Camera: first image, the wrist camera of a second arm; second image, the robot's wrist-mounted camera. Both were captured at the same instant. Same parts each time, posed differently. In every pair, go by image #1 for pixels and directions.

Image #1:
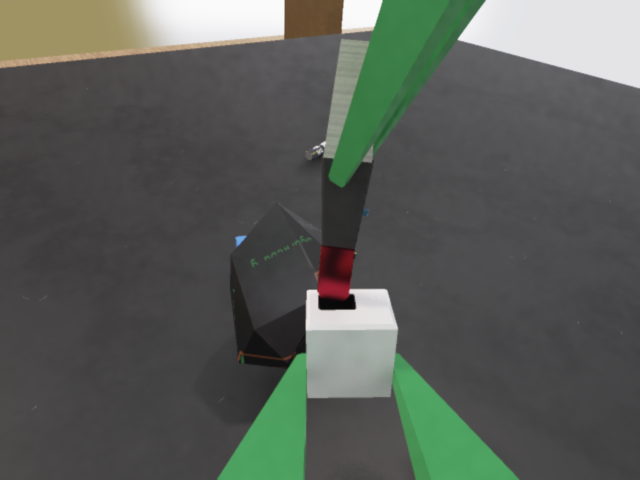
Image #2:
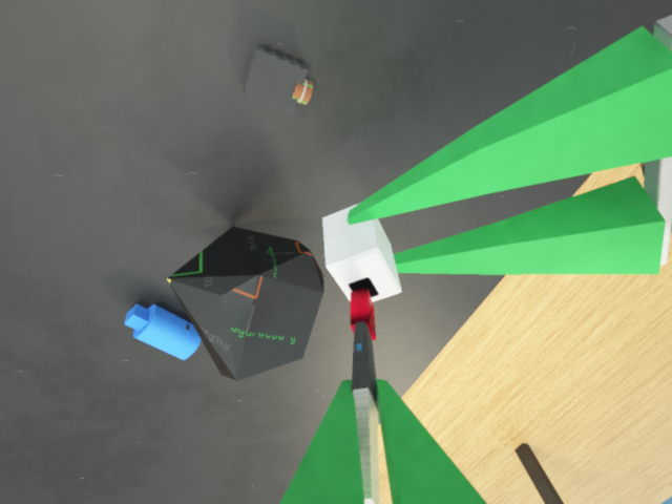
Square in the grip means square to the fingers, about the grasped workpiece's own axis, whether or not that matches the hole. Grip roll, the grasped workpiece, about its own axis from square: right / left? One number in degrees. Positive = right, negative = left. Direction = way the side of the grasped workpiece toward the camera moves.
16
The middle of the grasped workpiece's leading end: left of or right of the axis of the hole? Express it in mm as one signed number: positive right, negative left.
-1.2
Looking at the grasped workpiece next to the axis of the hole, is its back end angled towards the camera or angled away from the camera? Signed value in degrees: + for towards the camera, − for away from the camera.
-4
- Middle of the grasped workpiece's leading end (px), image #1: (333, 294)
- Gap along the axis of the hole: 1.8 mm

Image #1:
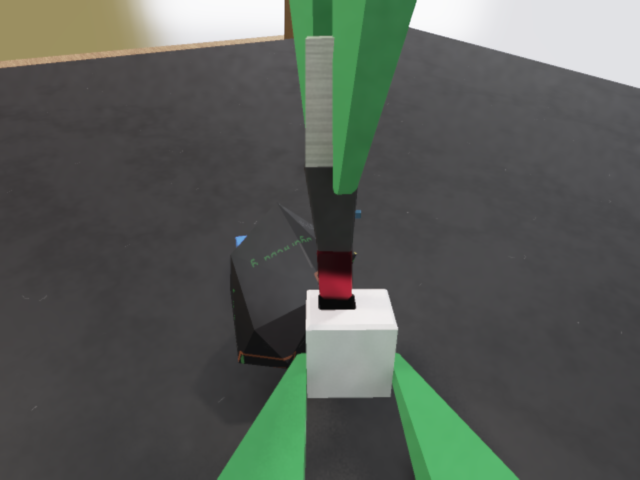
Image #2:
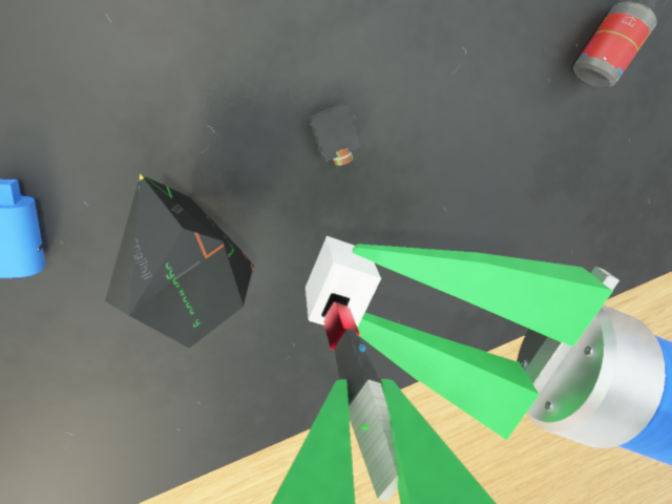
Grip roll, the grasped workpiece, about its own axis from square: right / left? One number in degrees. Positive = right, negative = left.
-29
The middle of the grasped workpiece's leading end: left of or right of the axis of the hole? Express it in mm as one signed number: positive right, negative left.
-0.2
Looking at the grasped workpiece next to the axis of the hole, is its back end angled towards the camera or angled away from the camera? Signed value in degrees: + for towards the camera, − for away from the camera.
6
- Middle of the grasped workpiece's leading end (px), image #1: (336, 293)
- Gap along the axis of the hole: 3.2 mm

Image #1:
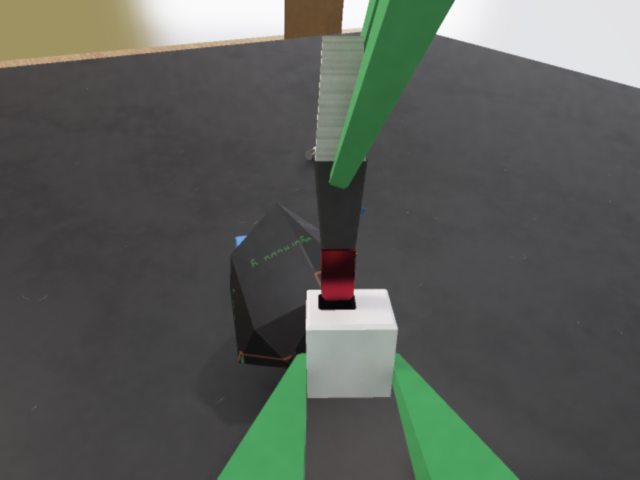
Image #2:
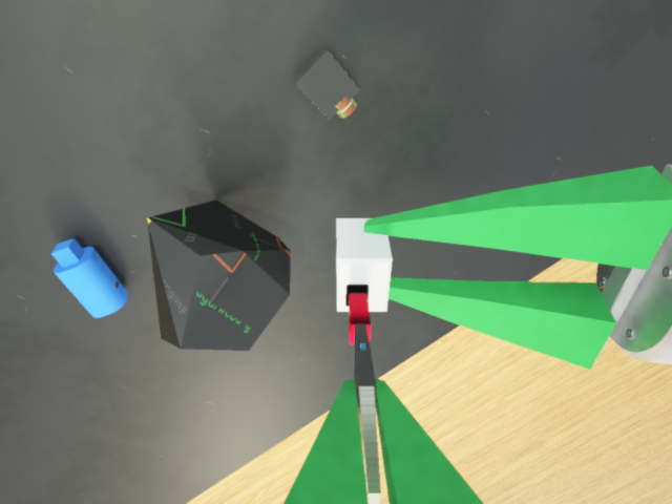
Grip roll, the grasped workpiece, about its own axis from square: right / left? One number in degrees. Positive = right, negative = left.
0
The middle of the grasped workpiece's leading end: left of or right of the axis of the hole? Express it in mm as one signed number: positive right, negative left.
0.0
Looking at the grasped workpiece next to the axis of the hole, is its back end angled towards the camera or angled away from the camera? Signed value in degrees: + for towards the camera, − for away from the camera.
0
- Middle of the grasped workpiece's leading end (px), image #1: (337, 295)
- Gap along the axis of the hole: 2.7 mm

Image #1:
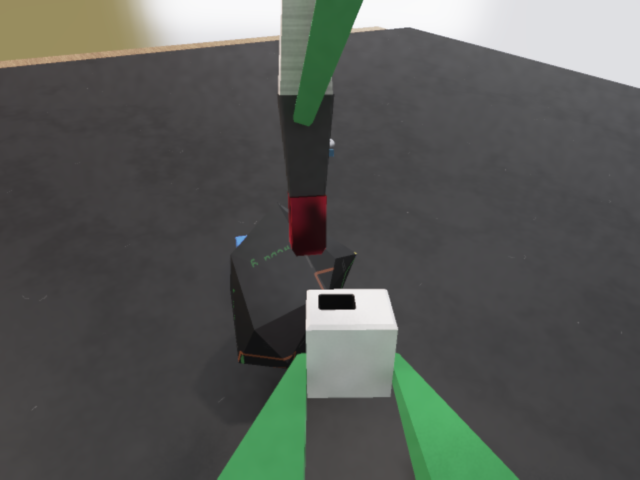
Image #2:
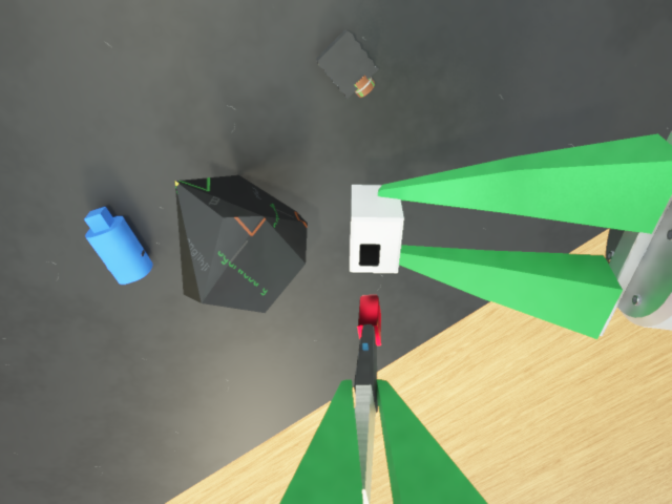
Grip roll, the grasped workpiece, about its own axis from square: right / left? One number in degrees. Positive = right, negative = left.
10
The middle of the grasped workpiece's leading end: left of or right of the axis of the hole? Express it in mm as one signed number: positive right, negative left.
-9.8
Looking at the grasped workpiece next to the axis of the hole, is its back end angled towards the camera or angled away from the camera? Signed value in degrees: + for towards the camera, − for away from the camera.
-4
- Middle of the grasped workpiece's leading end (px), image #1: (307, 251)
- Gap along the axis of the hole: 20.2 mm

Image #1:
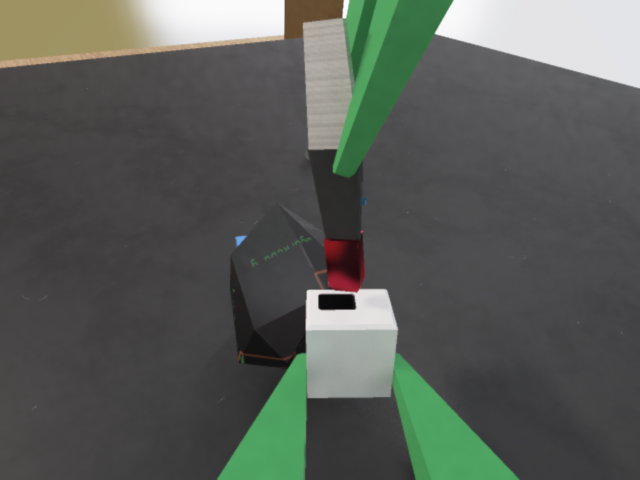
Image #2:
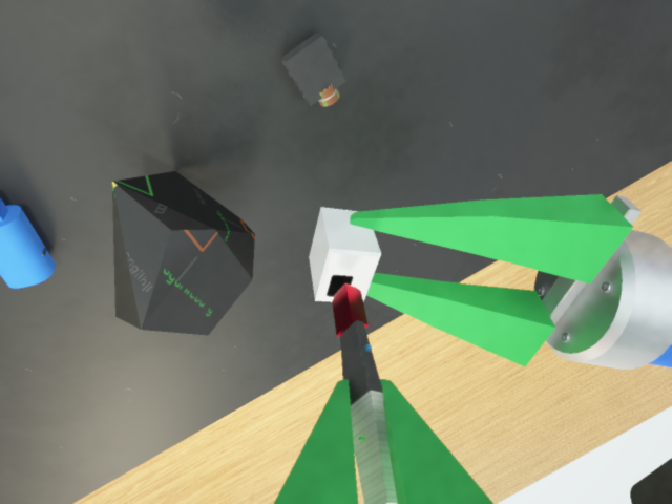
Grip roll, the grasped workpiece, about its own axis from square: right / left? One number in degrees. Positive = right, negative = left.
-32
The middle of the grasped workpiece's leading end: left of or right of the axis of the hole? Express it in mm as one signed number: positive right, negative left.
3.5
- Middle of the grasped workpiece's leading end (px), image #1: (347, 286)
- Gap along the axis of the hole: 6.6 mm
